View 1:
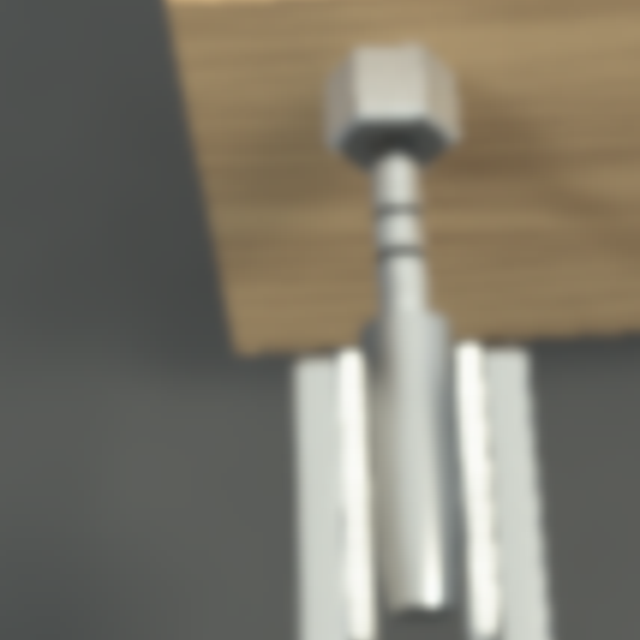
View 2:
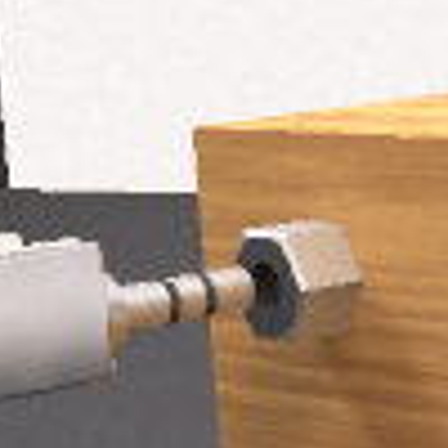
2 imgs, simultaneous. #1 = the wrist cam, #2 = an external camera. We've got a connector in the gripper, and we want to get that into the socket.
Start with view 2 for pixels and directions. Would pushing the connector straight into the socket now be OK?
Yes. It's lined up and straight, so slide it straight in.
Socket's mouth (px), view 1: (393, 145)
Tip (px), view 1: (394, 165)
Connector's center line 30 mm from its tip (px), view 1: (418, 542)
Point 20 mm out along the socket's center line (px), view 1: (407, 384)
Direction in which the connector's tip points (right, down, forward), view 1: [-0.03, -0.79, 0.61]
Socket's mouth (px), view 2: (265, 286)
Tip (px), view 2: (245, 287)
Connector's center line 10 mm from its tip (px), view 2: (144, 305)
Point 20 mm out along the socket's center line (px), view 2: (58, 323)
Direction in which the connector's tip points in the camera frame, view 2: [0.72, -0.22, 0.66]
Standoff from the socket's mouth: 2.0 mm
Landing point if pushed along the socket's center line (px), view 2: (265, 284)
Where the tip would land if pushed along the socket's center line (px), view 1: (393, 143)
